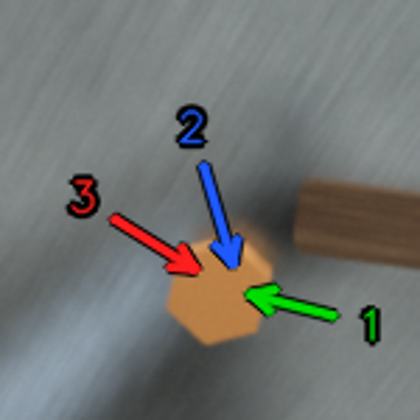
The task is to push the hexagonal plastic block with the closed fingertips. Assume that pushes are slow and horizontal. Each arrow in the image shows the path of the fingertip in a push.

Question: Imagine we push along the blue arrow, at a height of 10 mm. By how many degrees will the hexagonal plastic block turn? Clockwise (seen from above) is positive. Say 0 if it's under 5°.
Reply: 17
